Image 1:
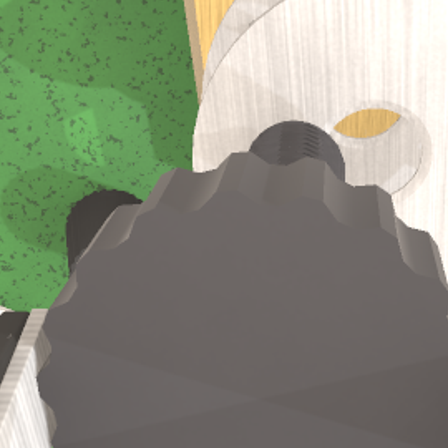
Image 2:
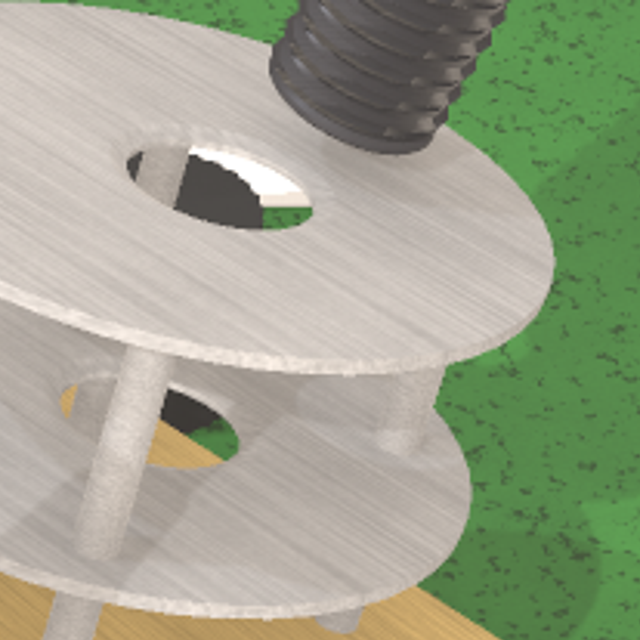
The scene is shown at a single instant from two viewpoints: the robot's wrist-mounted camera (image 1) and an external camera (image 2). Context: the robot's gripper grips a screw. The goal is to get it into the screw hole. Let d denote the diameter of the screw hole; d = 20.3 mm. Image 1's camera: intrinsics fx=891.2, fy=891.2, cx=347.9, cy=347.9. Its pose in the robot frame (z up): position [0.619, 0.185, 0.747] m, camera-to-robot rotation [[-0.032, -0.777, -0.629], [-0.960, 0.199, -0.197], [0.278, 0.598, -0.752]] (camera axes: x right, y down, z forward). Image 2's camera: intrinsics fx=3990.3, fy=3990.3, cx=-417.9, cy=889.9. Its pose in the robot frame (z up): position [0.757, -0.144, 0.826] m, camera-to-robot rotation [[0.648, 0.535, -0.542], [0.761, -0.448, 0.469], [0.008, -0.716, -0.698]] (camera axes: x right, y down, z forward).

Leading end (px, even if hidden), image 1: (295, 168)
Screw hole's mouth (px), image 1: (373, 157)
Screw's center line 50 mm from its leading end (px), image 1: (279, 267)
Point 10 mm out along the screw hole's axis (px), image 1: (377, 180)
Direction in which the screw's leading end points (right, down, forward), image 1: [-0.01, -0.47, 0.88]
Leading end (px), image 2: (348, 102)
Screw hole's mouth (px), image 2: (222, 177)
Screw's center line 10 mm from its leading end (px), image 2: (392, 24)
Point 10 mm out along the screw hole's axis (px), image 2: (248, 89)
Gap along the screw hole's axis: 7 mm
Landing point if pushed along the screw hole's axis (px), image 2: (331, 159)
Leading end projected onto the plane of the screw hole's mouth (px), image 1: (294, 153)

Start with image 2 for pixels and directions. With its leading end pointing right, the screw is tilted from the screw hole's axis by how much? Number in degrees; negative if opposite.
-11

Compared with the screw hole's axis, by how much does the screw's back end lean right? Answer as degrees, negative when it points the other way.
11

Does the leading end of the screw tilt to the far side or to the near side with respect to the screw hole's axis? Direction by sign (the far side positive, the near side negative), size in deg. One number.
4

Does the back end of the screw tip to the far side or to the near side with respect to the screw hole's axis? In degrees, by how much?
Near side, 4°

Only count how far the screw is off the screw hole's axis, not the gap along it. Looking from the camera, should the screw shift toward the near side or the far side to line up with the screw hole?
Near side

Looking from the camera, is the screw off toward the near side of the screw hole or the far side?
Far side

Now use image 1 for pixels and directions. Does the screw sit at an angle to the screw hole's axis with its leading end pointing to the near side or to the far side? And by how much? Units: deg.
Far side, 11°

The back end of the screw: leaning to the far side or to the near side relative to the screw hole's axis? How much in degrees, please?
Near side, 11°
